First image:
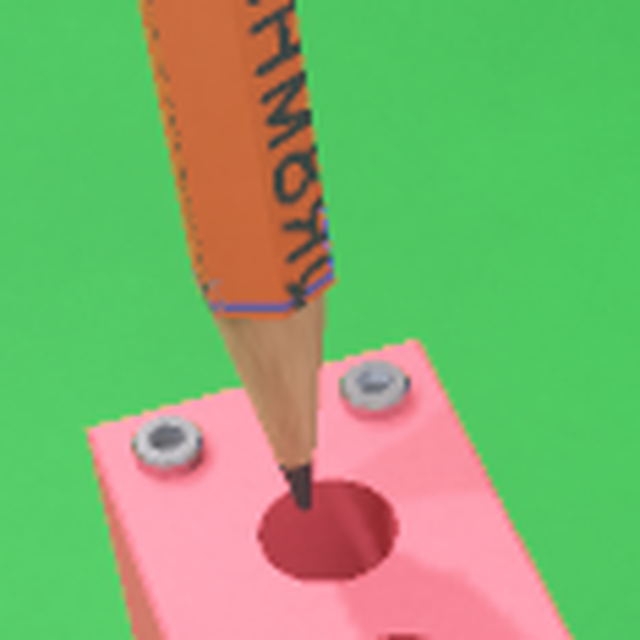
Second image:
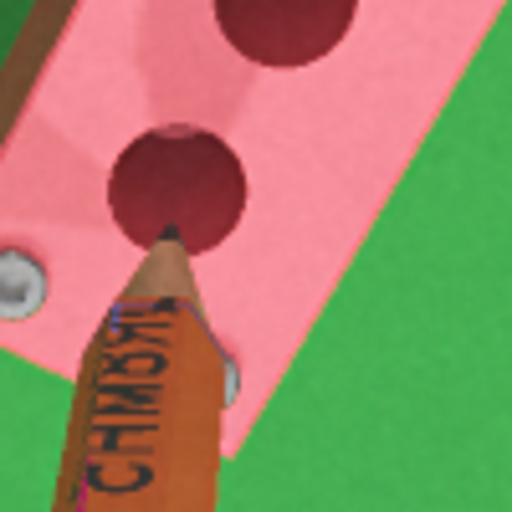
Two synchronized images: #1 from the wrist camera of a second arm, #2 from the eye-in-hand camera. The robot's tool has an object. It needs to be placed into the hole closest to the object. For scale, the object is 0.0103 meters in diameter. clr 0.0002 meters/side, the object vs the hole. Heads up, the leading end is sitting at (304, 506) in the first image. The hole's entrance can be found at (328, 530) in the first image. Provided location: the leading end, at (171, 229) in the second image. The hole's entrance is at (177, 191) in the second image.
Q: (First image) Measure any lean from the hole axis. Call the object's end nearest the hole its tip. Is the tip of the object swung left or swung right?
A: It's swung right.

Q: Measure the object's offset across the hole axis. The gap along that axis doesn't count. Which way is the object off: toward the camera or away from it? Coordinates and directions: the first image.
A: Away from the camera, 3 mm.

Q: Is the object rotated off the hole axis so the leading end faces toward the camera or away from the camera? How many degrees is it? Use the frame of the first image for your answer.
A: 7.9° toward

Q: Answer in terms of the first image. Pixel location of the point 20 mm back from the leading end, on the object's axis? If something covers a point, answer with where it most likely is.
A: (265, 284)

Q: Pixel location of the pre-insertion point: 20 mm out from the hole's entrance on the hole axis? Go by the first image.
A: (305, 332)

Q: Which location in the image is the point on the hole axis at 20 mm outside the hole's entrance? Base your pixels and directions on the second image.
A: (178, 277)

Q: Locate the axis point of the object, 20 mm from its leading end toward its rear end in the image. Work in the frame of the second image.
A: (154, 352)

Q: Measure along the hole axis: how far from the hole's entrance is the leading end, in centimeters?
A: 0.0 cm

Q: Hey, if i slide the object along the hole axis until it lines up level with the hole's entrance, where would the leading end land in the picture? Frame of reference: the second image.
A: (171, 228)

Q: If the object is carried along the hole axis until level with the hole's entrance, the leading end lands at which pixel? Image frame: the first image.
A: (304, 508)

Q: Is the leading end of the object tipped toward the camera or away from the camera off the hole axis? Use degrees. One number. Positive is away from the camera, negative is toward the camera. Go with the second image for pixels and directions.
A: -7.5

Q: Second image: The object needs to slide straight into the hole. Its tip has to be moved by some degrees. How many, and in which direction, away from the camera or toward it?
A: 7.5 degrees, away from the camera.
